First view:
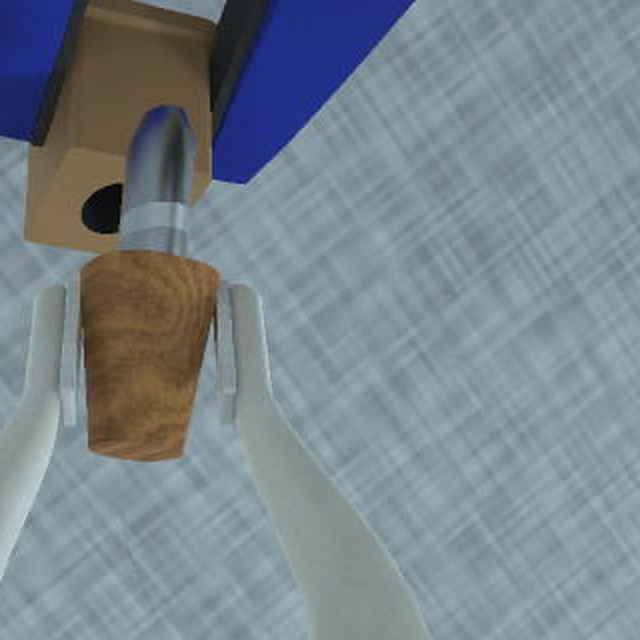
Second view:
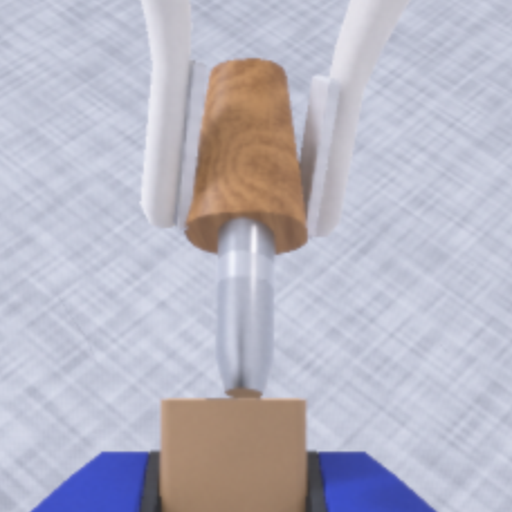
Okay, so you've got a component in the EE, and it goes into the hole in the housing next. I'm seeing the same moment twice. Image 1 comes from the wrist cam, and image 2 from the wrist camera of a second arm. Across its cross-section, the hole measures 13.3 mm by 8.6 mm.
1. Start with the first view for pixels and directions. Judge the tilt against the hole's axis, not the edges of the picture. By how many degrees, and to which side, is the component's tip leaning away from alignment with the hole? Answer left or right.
4 degrees, right
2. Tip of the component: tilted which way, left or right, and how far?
4° to the right
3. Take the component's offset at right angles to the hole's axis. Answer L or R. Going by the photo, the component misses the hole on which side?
R
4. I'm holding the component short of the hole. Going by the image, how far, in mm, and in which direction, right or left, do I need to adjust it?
6.1 mm, left
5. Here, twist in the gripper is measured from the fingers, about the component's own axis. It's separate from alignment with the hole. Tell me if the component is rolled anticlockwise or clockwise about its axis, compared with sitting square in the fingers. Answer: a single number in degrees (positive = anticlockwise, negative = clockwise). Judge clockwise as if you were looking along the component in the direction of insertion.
-27
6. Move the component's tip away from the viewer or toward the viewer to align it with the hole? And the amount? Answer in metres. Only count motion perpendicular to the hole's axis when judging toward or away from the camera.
0.0217 m away
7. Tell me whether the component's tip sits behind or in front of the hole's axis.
in front
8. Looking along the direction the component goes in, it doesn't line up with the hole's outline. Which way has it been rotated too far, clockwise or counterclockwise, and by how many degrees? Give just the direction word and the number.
clockwise 8
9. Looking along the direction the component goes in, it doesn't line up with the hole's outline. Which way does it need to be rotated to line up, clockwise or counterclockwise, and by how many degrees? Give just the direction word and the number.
counterclockwise 8
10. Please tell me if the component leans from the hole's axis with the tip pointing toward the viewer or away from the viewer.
toward
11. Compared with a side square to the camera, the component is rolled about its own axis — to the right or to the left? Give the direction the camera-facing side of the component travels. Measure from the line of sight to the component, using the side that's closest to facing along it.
right
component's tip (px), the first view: [162, 118]
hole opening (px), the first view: [114, 209]
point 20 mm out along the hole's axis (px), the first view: [112, 341]
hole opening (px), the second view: [233, 398]
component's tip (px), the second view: [244, 393]
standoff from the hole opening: 0.0009 m
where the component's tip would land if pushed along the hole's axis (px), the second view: [244, 400]
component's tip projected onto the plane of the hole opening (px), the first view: [162, 112]
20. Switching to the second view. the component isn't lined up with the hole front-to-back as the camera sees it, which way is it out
forward, toward the camera
